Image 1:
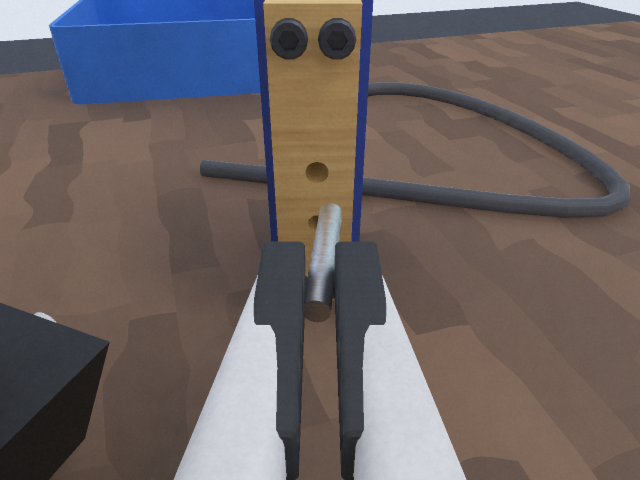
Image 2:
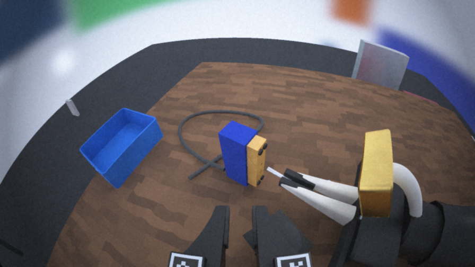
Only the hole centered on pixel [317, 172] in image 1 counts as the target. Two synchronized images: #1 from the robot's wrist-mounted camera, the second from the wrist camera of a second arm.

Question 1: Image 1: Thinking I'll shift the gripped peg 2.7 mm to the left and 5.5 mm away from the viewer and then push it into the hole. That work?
No. That move goes the wrong way. Tilt the gripped peg's tail end 5.6° to the right, pivoting on its tip. Shift the gripped peg 2.7 mm to the left and 5.5 mm toward the viewer. Then guide it straight in.

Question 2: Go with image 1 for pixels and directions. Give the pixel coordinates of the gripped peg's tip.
[330, 212]

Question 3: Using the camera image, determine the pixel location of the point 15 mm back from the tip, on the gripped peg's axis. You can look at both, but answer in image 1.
[324, 258]

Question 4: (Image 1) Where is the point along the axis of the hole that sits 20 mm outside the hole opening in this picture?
[316, 226]

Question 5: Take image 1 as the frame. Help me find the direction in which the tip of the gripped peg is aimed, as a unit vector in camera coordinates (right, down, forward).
[0.10, -0.58, 0.81]

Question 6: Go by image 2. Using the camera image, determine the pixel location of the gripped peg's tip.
[267, 168]

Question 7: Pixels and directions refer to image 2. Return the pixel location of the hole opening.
[261, 164]

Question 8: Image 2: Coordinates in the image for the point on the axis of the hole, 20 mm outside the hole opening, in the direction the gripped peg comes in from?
[278, 172]

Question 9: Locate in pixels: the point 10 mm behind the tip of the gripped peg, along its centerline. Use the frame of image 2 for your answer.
[275, 173]

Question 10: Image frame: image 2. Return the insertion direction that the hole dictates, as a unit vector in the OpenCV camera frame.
[-0.83, -0.35, 0.43]

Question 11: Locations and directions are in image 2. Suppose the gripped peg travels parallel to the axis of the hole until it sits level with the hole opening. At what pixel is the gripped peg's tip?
[262, 165]

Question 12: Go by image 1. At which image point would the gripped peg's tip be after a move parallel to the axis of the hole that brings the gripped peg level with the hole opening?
[330, 195]

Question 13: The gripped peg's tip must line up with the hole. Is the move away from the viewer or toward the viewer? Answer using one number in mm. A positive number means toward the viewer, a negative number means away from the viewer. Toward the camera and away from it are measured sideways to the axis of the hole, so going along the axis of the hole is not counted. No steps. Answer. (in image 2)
6.1

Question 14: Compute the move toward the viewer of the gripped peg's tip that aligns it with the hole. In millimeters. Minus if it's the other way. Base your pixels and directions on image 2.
6.1

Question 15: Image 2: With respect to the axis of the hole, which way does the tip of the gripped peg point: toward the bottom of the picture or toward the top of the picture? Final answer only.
up

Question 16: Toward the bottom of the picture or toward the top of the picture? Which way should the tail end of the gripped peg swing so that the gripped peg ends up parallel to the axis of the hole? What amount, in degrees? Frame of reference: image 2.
4.9° up
